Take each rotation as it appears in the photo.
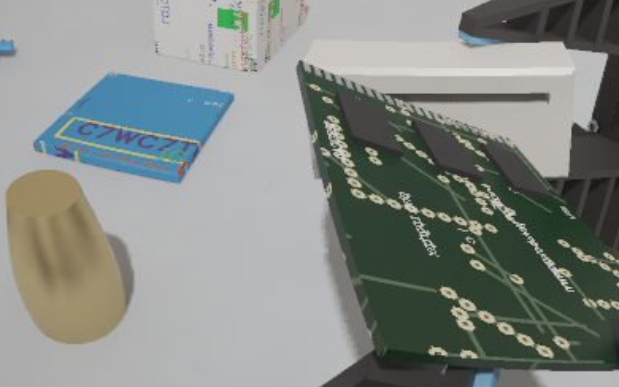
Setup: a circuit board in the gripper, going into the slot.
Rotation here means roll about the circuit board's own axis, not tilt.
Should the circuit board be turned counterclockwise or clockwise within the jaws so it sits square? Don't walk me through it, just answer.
counterclockwise
